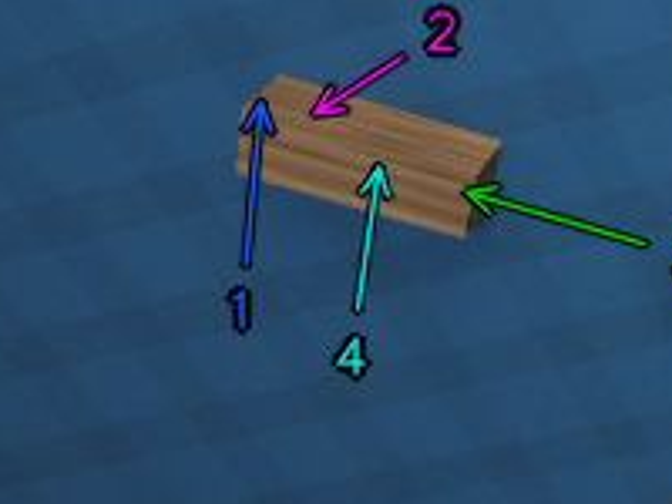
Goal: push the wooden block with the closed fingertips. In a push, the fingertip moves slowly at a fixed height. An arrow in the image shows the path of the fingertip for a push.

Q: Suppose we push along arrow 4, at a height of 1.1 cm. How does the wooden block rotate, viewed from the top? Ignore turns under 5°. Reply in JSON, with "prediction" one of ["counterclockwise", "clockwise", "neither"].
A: {"prediction": "counterclockwise"}
